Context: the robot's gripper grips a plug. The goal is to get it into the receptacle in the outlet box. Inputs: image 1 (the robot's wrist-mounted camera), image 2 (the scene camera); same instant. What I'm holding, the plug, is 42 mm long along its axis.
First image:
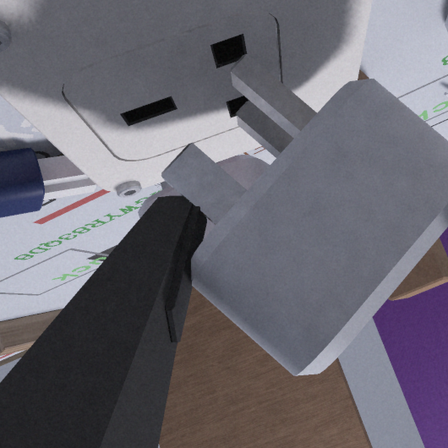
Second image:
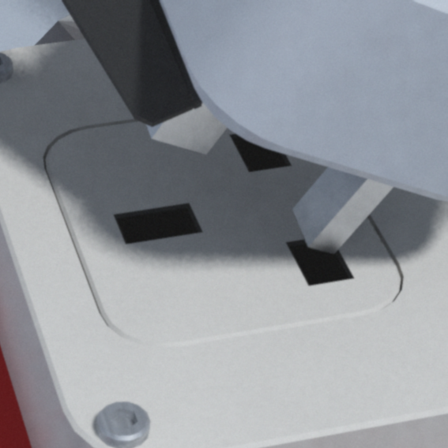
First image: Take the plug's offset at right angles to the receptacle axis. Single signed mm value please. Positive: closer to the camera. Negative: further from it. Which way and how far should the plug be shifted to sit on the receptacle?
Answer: -2.0

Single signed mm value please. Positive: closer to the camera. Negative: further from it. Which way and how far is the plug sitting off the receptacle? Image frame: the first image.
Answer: 2.0

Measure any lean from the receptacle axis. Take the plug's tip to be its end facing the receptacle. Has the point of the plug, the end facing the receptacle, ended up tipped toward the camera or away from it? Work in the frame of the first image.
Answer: Toward the camera

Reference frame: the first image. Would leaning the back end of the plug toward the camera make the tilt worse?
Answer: No

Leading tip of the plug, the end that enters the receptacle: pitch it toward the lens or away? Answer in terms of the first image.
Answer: Away

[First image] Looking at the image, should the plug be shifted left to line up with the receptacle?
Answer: Yes

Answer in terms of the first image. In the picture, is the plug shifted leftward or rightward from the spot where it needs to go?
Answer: It's shifted rightward.

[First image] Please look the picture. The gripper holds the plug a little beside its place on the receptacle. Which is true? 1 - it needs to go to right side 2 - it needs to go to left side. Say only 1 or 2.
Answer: 2

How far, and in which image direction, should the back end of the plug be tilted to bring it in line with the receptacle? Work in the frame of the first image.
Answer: 28.5° to the left
